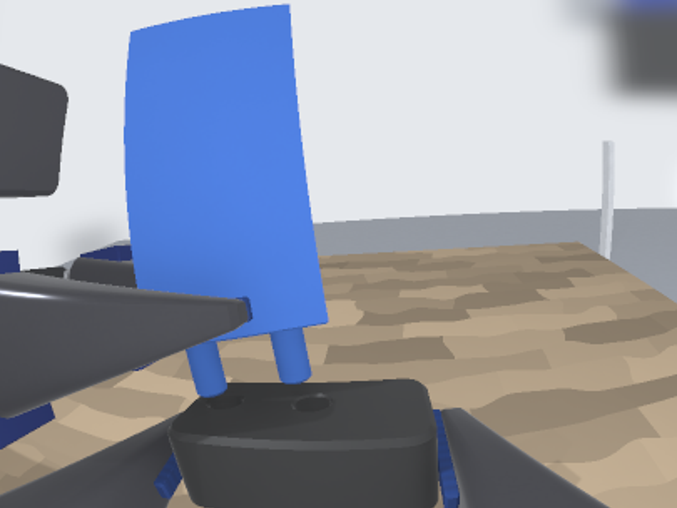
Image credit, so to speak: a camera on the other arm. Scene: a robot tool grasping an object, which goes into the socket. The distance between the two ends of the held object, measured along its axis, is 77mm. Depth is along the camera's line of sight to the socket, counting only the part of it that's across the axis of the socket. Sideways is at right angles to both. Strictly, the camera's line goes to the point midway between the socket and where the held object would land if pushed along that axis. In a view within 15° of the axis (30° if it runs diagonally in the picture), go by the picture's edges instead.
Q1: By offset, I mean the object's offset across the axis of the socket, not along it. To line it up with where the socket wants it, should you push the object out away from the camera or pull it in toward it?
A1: Pull in

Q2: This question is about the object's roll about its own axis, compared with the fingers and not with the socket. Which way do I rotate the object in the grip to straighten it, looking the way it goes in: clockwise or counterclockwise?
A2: clockwise

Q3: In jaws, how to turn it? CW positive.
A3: +14°

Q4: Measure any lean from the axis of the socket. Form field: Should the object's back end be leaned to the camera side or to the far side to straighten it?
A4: The back end should be leaned 3° to the camera side.

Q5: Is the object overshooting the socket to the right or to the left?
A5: left

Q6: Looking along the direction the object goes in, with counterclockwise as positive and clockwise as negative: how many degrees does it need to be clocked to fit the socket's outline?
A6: -14°

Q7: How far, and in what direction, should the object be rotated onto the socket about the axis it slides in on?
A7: 14 degrees clockwise

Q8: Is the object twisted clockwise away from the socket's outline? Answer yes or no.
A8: No

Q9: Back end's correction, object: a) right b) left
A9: a

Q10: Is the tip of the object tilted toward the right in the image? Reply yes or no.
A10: yes
